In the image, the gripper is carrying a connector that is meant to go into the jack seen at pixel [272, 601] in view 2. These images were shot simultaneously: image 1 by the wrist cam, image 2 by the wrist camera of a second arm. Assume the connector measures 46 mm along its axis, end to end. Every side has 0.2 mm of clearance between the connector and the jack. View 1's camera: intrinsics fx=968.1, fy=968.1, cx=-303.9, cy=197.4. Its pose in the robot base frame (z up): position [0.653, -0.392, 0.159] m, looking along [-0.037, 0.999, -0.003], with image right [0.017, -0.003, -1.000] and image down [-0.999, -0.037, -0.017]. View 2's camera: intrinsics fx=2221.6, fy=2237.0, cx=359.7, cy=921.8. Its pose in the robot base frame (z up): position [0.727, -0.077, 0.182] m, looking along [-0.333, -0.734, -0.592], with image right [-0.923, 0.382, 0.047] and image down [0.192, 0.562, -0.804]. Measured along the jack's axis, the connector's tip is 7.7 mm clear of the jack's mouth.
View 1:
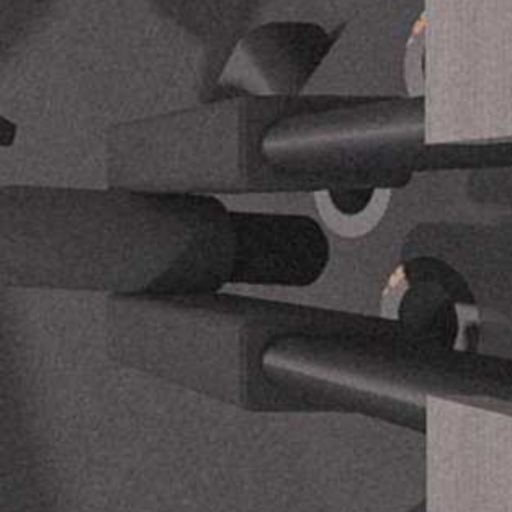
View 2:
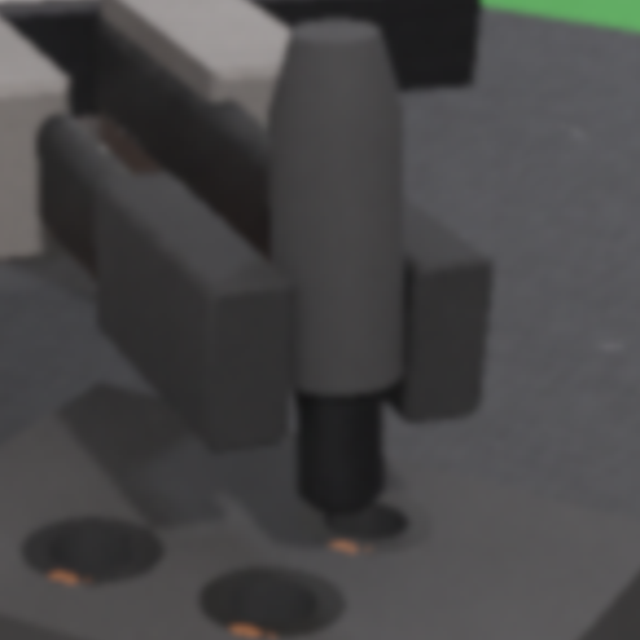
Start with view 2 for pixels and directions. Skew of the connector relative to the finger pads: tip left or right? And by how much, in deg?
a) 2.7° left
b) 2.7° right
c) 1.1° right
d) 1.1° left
b
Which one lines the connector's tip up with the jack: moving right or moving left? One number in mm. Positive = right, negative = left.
-6.7
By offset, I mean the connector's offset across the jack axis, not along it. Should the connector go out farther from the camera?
No
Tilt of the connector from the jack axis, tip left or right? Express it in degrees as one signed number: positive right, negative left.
3.1
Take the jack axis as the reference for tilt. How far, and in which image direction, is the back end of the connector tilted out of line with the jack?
3.1° to the left
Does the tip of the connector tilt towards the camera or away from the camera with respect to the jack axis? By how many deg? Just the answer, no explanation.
1.8° towards
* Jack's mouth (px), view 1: (350, 179)
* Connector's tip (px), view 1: (312, 251)
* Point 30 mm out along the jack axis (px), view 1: (121, 175)
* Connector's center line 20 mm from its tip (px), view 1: (158, 243)
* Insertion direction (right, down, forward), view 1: [1.00, 0.02, 0.00]
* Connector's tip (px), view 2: (340, 502)
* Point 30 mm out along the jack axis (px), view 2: (279, 318)
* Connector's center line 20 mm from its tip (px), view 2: (338, 312)
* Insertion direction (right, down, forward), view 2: [-0.05, 0.80, 0.59]
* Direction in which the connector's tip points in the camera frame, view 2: [0.01, 0.82, 0.57]
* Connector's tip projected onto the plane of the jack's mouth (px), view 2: (337, 569)
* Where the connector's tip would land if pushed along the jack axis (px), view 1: (372, 252)
